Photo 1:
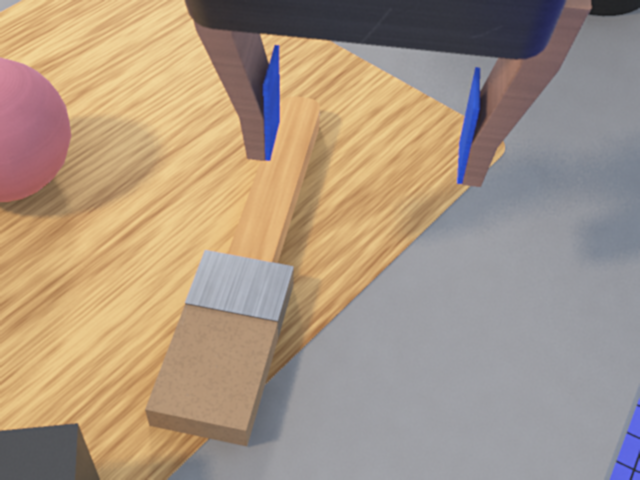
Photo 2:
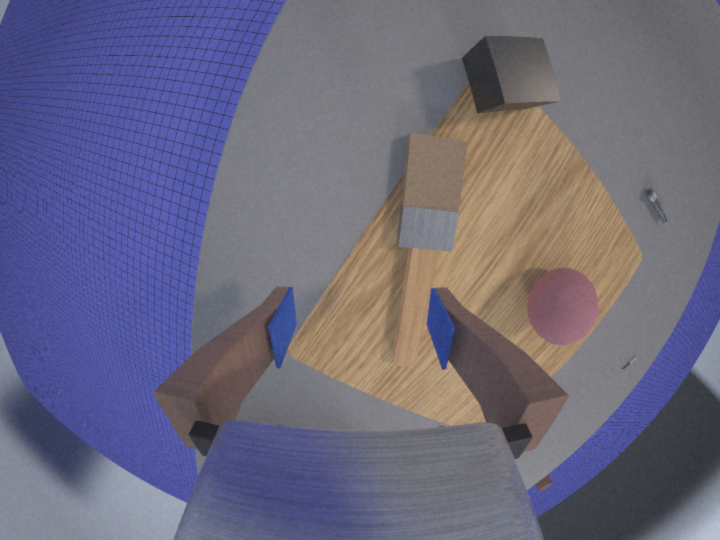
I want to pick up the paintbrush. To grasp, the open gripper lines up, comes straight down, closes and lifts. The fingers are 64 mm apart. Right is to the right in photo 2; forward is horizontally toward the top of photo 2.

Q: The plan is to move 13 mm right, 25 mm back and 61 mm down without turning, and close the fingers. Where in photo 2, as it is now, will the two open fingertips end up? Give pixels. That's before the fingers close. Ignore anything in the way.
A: (334, 295) and (424, 295)

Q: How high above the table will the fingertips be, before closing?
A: 5 mm

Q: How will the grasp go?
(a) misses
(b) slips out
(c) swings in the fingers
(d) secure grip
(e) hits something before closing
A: e

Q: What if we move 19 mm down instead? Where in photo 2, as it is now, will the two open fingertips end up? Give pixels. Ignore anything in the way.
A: (302, 288) and (421, 289)

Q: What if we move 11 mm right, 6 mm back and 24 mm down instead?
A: (324, 294) and (437, 295)

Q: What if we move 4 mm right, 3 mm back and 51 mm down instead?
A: (318, 271) and (417, 272)

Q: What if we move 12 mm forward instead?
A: (292, 282) and (431, 283)

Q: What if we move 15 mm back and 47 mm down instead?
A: (312, 291) and (411, 291)

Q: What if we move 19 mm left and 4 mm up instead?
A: (256, 308) and (390, 311)

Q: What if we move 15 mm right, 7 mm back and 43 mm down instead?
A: (334, 283) and (435, 283)

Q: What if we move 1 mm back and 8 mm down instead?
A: (298, 300) and (425, 301)
